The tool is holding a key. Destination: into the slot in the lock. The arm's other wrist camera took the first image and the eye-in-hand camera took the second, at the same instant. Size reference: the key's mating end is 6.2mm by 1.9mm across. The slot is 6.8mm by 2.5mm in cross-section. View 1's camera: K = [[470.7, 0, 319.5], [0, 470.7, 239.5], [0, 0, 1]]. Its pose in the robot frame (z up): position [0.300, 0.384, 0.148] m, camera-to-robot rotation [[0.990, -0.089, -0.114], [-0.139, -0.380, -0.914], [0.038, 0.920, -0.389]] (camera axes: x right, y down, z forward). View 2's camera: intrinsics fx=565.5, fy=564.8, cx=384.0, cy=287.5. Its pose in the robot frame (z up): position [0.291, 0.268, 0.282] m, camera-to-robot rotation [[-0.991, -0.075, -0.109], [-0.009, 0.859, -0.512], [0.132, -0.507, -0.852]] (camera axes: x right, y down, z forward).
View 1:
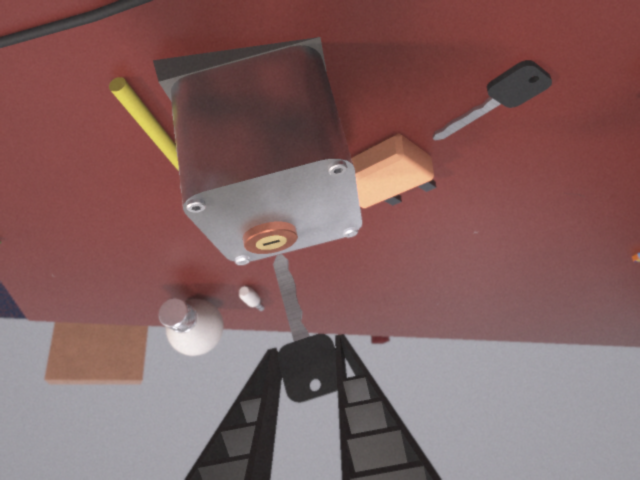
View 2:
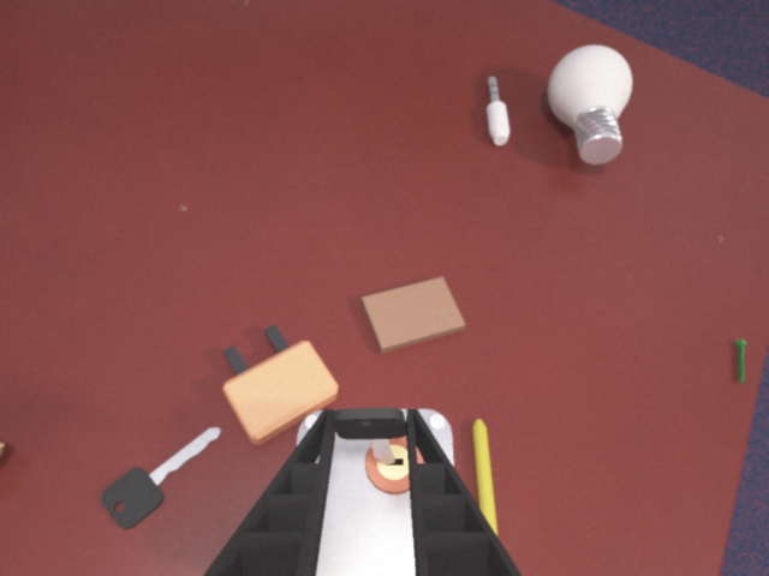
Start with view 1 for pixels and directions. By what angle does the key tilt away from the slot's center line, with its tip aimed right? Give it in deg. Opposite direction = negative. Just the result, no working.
-4

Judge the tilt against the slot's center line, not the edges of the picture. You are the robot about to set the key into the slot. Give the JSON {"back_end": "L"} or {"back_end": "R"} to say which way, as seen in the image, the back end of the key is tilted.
{"back_end": "R"}

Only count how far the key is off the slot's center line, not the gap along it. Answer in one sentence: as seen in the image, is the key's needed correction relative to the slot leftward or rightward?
Its needed correction is leftward.

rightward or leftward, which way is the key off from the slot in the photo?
rightward

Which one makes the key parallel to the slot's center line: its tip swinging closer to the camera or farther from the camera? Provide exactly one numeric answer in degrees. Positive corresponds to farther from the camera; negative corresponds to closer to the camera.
-1

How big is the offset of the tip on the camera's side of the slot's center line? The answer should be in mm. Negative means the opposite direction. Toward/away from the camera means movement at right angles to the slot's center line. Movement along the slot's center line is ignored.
+2.0

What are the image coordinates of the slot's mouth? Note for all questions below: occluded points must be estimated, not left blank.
x=271, y=242

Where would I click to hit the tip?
x=279, y=255

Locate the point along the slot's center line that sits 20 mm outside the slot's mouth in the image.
x=280, y=290

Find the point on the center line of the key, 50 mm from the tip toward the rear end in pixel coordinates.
x=315, y=385

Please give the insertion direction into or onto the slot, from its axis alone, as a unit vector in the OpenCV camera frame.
[-0.21, -0.89, 0.40]

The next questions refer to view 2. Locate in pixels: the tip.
x=386, y=461

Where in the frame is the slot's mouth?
x=394, y=462

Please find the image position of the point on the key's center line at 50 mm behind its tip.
x=366, y=417

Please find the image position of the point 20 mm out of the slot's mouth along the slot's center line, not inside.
x=392, y=447

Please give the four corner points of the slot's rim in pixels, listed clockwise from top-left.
x=384, y=458, x=403, y=458, x=403, y=465, x=384, y=465

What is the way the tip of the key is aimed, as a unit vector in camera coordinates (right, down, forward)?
[0.11, 0.51, 0.85]

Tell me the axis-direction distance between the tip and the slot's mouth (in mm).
6.9 mm

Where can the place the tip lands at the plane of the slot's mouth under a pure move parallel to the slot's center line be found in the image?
x=387, y=466

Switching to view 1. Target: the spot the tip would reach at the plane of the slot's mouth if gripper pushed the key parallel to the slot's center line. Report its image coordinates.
x=276, y=239

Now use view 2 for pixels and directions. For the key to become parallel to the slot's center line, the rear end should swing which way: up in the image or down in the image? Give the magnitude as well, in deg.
0°
